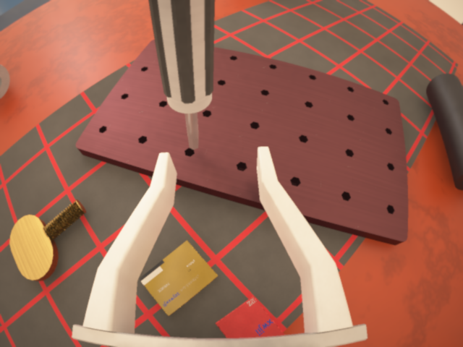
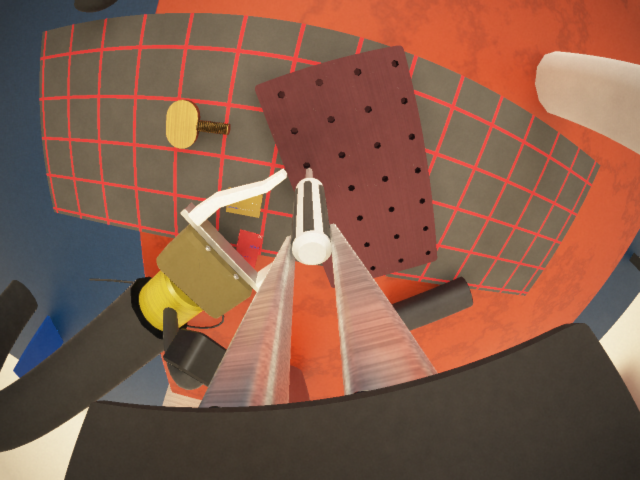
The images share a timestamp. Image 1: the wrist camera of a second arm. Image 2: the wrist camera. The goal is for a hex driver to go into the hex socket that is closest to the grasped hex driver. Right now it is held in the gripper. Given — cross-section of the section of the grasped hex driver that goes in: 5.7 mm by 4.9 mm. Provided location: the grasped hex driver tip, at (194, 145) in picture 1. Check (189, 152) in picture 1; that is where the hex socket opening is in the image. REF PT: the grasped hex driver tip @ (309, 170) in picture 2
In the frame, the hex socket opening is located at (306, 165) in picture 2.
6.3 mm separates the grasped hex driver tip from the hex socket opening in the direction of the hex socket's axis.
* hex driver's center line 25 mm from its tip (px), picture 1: (191, 115)
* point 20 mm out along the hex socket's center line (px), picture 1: (185, 130)
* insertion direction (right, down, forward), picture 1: [0.00, 0.45, 0.89]
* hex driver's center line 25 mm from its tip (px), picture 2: (309, 183)
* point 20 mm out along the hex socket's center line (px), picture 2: (306, 173)
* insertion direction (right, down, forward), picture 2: [-0.02, -0.55, 0.84]
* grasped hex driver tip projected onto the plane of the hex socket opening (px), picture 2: (309, 168)
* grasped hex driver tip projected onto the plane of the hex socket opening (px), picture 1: (195, 151)
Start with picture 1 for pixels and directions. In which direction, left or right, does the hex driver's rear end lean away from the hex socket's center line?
right
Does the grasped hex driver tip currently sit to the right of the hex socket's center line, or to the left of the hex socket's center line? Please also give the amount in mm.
right, 3.1 mm
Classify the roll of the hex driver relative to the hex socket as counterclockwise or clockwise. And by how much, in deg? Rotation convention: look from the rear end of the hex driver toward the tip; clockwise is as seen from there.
Can't tell exactly from this view: somewhere between 36° clockwise and 8° clockwise. I'd look again from closer, or from another side.
